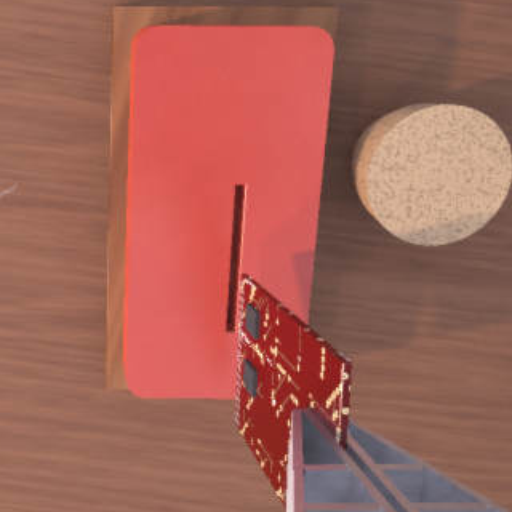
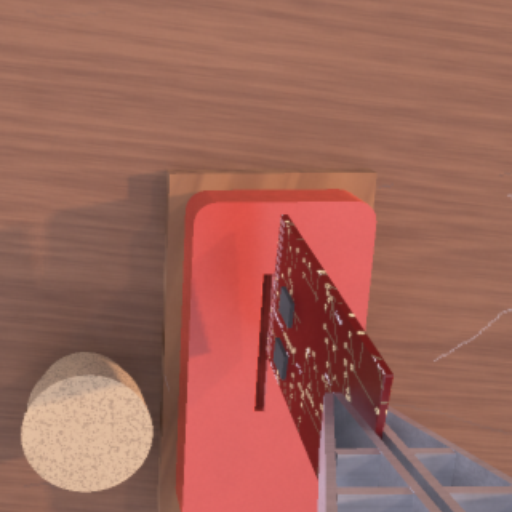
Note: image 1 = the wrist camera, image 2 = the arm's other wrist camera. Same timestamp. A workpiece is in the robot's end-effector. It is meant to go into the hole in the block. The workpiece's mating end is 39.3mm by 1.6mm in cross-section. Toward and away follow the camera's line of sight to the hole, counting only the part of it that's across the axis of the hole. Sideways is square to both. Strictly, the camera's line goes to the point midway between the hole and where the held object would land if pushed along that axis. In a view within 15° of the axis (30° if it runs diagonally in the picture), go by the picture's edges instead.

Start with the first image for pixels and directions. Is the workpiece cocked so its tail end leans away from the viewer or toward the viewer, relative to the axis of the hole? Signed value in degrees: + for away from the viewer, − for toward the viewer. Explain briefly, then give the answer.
If it were straight, the workpiece would be seen about 29° from end-on
It's seen about 24° from end-on
Its tail end leans 29 - 24 = 5° toward the viewer, so its leading end points away from the viewer
So: -5
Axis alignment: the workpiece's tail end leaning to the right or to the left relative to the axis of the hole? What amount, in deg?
5° right
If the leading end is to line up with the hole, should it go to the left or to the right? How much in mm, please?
10.1 mm right
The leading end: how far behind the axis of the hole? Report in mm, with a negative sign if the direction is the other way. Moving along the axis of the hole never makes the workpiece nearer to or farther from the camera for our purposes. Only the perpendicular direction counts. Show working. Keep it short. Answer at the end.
The first image: leading end at [240, 349], hole at [235, 260]
The second image: leading end at [276, 286], hole at [263, 344]
Let g be the gap along the axis, d the offset away from the first image's camera, and s the offset to the right in the first image
s ≈ -10.1 mm
In the first image it looks 19.4 mm out along the axis: 0.39 g + 0.92 d + 0.06 s = 19.4
In the second image it looks -10.8 mm out along the axis: 0.5 g - 0.86 d = -10.8
Solving: g = 9.1 mm, d = 17.9 mm
So: 17.9
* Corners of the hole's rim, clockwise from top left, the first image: [235, 185], [245, 185], [235, 332], [226, 332]
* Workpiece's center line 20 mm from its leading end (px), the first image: [263, 377]
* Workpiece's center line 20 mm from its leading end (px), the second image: [298, 329]
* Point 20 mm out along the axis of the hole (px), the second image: [285, 382]
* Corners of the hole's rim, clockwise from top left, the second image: [263, 274], [272, 274], [263, 411], [254, 411]
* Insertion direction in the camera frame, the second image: [-0.05, -0.25, 0.97]
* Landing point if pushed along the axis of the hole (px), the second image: [266, 273]
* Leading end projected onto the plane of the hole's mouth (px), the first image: [232, 333]
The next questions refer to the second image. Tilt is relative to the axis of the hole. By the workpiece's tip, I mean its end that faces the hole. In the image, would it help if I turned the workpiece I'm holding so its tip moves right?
No
